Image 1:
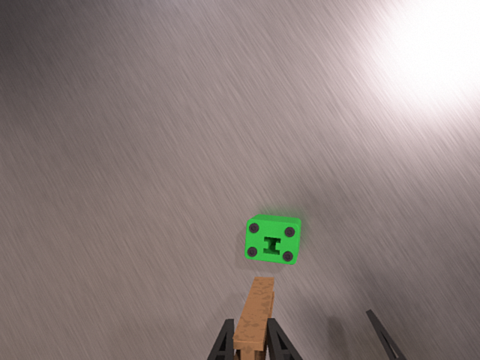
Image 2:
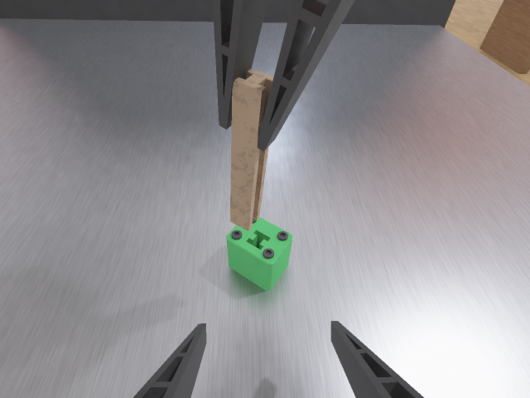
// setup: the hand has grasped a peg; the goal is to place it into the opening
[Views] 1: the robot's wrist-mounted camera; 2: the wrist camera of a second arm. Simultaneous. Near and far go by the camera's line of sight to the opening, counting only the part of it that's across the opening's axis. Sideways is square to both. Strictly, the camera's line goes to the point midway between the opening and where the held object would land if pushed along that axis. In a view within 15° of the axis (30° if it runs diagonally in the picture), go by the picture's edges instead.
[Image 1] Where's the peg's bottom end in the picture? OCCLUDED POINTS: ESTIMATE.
(264, 286)

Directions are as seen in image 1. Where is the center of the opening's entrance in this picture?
(271, 245)

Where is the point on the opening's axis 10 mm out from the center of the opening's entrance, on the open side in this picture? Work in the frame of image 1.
(269, 248)

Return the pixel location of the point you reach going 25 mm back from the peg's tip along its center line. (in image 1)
(260, 303)

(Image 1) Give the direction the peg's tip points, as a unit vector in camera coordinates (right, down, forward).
[0.15, -0.02, 0.99]

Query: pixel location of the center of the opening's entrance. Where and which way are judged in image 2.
(258, 239)

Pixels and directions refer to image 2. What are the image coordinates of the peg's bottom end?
(244, 219)

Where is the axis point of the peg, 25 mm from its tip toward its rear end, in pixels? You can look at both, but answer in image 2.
(247, 183)

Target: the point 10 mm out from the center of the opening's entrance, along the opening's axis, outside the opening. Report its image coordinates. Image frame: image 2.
(258, 229)

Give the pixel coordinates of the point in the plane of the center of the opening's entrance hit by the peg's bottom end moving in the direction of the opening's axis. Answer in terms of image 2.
(245, 258)

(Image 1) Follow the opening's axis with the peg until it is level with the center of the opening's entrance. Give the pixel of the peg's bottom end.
(272, 269)

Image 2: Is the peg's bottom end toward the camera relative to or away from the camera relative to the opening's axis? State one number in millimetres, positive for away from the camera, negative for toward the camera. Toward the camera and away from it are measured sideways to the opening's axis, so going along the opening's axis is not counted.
-13.6

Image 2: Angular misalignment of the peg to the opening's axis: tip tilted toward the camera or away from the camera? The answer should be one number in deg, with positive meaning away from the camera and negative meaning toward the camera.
3

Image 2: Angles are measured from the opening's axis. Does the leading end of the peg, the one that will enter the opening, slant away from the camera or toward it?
away

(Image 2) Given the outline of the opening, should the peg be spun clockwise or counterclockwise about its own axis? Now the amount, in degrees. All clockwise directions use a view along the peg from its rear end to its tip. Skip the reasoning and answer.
5° clockwise

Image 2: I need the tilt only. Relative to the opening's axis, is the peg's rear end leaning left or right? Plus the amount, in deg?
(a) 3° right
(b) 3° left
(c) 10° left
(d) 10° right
a

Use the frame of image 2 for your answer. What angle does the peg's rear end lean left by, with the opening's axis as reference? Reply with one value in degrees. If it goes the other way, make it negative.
-3

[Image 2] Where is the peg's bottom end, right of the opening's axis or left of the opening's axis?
left

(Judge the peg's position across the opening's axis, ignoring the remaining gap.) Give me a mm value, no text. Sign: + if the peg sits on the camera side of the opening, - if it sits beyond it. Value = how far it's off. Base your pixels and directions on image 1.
-13.2

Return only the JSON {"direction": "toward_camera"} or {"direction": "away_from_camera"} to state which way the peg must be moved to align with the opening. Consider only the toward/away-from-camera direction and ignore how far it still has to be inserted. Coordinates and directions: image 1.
{"direction": "toward_camera"}
